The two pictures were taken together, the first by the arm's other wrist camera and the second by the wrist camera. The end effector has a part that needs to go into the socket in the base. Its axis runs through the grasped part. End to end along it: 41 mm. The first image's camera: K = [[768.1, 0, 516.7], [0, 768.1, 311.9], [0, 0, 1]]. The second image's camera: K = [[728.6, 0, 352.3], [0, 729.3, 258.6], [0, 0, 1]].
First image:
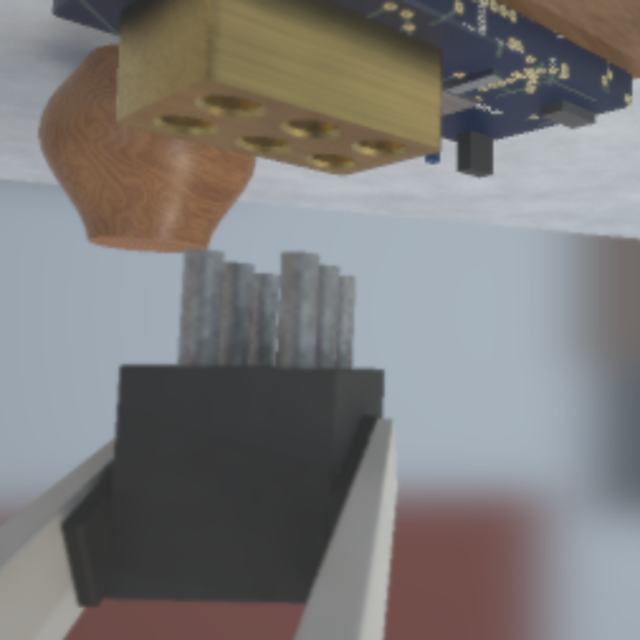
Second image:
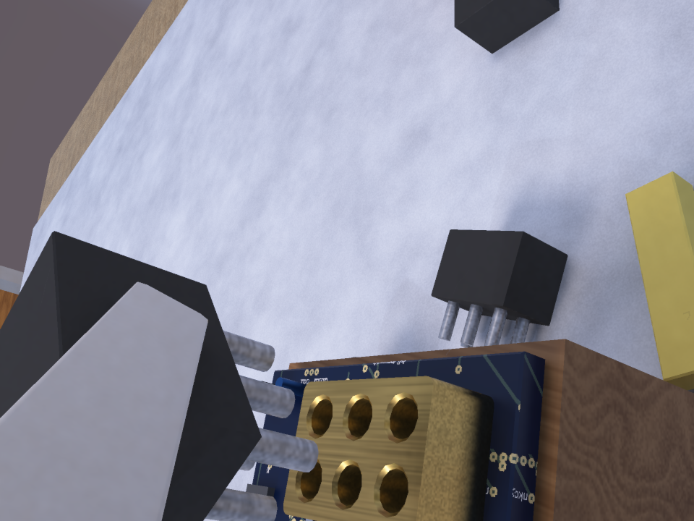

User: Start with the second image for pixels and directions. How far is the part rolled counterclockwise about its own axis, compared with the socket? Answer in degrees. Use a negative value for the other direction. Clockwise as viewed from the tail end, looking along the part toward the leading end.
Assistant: -42

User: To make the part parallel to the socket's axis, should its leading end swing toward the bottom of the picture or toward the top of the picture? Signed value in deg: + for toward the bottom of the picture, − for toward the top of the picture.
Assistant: -1

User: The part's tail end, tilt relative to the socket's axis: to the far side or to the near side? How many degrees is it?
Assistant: 1° to the near side

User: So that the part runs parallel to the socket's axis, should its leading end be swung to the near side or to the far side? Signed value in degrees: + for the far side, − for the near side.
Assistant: -1

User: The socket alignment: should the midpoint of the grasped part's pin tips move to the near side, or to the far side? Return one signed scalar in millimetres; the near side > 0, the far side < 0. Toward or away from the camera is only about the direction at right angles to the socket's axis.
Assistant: -1

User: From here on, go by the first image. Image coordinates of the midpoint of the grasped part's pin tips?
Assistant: (280, 265)

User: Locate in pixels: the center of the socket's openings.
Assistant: (287, 137)

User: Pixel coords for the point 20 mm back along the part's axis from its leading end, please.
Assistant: (273, 407)

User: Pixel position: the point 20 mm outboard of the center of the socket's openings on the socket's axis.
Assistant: (283, 276)

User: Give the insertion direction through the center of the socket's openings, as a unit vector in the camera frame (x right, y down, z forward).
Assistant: [0.01, -1.00, 0.07]

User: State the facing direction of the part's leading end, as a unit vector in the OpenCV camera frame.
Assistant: [0.03, -1.00, 0.07]

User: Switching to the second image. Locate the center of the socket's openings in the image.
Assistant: (351, 450)

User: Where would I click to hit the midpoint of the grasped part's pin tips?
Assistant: (267, 430)

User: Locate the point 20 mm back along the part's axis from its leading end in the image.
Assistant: (158, 404)

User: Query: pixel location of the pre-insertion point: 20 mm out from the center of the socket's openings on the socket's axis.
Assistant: (258, 428)

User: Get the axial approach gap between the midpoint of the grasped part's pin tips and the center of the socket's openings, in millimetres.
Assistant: 19

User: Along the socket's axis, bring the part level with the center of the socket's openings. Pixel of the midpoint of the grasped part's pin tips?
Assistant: (353, 450)

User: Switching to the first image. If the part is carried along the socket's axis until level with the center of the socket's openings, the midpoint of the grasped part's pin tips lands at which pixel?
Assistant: (284, 136)

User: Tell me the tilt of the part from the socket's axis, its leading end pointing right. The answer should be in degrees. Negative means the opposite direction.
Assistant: 1

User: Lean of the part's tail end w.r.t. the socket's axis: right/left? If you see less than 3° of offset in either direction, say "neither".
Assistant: neither
